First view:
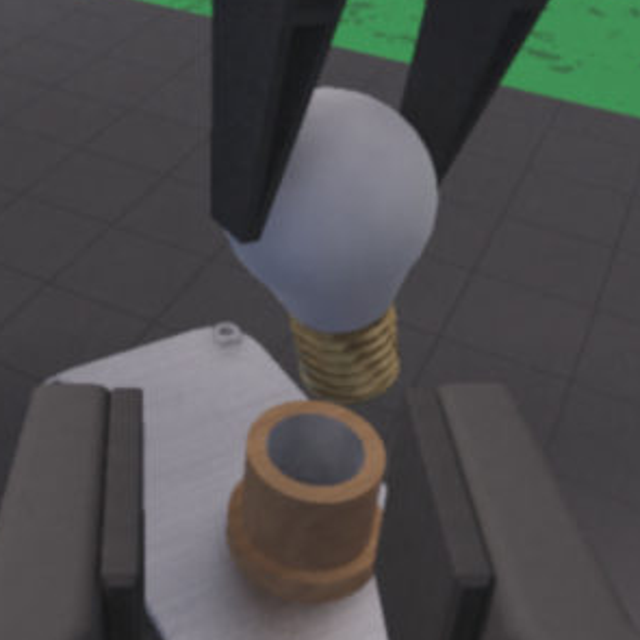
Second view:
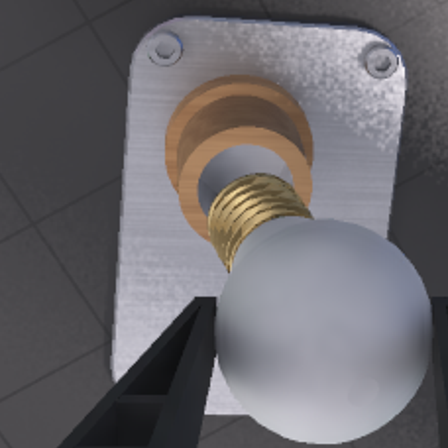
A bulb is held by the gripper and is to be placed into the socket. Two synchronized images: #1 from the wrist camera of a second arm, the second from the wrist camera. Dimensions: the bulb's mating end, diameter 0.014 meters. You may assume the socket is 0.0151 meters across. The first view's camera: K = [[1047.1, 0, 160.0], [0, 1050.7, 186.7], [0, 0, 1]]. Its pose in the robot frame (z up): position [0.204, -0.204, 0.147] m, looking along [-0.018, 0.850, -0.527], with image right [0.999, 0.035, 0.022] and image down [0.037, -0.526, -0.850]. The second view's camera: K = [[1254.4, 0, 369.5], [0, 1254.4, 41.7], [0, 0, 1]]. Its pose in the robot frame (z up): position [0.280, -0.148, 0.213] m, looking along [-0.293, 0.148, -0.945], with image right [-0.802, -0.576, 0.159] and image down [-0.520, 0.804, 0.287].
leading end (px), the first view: [349, 369]
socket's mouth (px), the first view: [315, 448]
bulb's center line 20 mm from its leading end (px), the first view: [334, 259]
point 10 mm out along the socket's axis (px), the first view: [322, 399]
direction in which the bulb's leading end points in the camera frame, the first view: [0.20, 0.80, 0.57]
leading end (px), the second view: [252, 215]
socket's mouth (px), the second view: [245, 189]
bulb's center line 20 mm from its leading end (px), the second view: [297, 286]
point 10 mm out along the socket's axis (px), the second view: [250, 216]
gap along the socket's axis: 18.8 mm
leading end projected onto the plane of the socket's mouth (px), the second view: [244, 164]
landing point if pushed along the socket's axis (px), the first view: [334, 465]

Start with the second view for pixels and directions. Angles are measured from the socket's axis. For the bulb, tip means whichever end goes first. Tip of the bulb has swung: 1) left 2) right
1

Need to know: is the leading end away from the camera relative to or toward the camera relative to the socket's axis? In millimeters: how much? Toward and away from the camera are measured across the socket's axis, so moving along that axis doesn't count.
4.2 mm toward

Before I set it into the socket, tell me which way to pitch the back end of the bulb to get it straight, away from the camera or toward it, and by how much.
Toward the camera by 5.7°

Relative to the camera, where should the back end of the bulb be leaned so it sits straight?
Toward the camera

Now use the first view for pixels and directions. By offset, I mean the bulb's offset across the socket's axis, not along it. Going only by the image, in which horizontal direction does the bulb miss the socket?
Rightward

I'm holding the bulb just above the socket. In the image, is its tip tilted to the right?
Yes

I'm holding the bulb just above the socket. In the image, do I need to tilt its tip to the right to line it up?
No
